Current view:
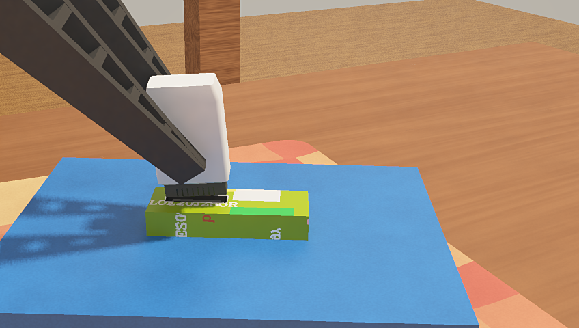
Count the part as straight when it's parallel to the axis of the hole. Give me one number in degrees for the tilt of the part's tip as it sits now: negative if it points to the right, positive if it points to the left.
-6°
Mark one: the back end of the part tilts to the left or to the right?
left
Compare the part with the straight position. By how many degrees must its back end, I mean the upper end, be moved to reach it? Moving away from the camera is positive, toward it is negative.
+8°
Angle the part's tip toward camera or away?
toward
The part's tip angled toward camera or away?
away
